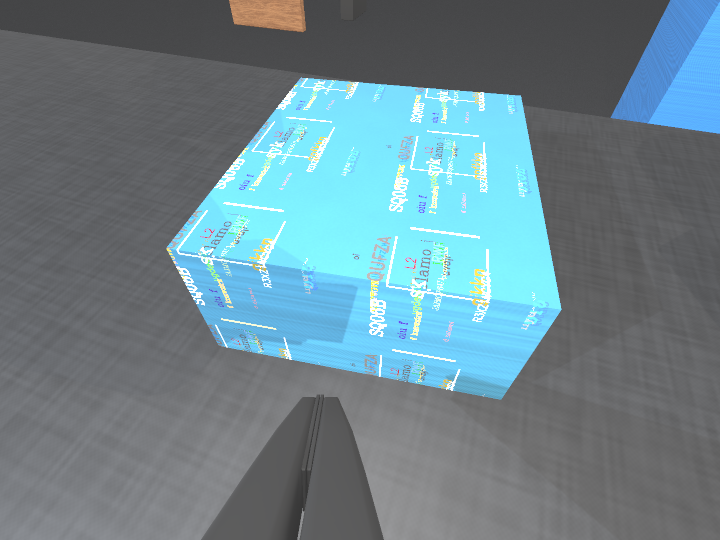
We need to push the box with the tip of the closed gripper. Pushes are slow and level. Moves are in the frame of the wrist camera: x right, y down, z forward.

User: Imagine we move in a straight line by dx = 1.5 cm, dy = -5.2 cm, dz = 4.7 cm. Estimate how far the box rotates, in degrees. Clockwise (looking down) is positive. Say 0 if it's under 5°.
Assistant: 0

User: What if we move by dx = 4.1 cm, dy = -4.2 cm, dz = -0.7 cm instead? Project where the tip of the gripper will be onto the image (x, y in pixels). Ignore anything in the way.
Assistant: (488, 248)

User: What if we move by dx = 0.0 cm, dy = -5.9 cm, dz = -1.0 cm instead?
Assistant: (316, 173)

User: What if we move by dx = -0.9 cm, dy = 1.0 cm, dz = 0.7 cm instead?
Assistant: (289, 436)

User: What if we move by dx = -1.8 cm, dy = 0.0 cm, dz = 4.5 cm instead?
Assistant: (287, 366)

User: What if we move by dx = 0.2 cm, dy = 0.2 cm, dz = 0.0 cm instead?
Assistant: (328, 418)

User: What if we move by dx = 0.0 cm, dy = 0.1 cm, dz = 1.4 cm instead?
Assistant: (325, 396)
